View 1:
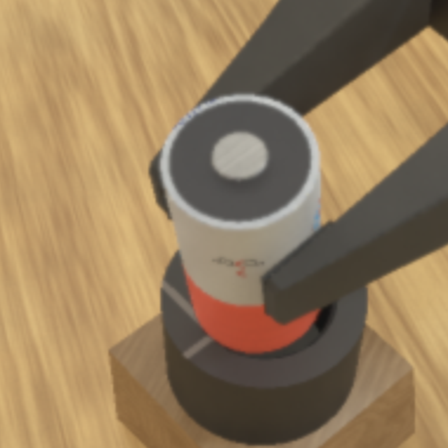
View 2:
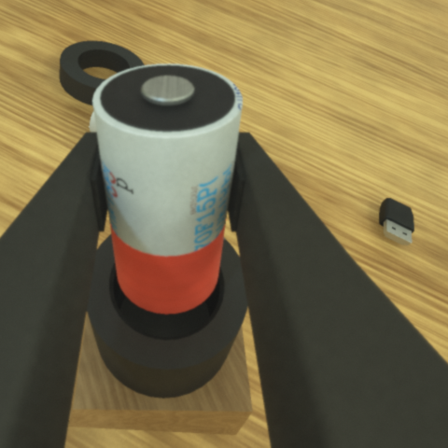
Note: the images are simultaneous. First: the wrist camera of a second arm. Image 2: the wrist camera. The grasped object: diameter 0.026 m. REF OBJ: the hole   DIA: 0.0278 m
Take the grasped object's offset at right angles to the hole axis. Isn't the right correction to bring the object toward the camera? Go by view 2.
Yes
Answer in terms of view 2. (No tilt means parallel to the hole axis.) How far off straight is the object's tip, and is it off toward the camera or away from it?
7°, toward the camera
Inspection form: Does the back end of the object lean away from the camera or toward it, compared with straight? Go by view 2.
The back end leans 7° away from the camera.
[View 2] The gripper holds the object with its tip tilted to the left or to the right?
The tip is tilted to the right.
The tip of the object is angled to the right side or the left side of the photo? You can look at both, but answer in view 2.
It is angled to the right side.
